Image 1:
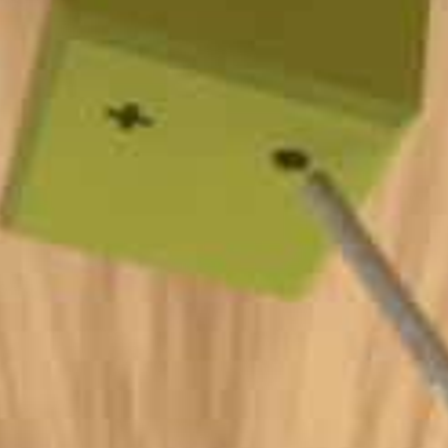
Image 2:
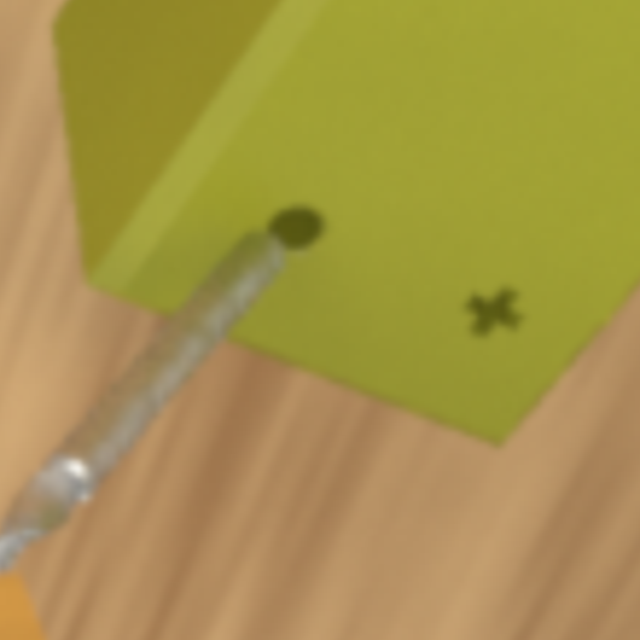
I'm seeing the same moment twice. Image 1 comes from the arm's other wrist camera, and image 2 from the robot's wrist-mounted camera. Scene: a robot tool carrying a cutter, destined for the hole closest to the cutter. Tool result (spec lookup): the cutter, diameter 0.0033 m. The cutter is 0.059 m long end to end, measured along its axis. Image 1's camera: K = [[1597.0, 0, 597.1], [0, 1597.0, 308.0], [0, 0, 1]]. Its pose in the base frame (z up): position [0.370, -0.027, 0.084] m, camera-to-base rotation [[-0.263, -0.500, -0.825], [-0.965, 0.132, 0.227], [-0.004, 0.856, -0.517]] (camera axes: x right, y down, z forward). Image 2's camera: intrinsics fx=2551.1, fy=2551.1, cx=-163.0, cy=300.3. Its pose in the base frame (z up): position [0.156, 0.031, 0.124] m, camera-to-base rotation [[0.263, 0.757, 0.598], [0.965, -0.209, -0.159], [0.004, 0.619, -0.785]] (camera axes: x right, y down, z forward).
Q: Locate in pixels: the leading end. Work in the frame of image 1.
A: [312, 180]

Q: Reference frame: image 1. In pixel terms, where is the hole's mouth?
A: [289, 161]

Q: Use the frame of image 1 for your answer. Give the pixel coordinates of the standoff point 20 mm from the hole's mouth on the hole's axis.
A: [266, 341]

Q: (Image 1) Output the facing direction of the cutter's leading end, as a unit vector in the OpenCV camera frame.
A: [-0.54, -0.72, 0.43]

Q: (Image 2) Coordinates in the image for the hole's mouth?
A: [296, 231]

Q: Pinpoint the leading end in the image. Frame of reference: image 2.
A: [264, 249]

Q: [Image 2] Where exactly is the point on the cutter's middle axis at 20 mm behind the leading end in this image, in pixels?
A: [116, 421]

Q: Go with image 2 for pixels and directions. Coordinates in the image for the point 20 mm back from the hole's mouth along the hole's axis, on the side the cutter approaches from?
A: [346, 436]

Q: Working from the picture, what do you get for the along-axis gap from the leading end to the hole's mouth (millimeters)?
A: 2.1 mm

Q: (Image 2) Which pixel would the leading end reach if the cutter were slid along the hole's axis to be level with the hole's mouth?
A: [260, 229]

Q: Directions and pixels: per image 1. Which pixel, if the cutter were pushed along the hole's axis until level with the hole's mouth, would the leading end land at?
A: [314, 162]

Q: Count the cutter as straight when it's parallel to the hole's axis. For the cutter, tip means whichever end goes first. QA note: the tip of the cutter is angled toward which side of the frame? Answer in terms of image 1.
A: Left

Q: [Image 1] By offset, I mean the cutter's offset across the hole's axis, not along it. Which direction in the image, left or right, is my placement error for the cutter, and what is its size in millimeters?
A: Right, 2.3 mm

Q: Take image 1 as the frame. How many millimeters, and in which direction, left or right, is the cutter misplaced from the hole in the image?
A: 2.3 mm, right
